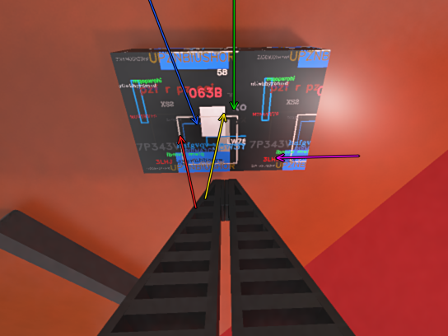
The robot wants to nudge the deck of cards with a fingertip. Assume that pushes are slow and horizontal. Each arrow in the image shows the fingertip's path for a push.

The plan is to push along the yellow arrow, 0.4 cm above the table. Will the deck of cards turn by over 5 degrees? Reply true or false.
false
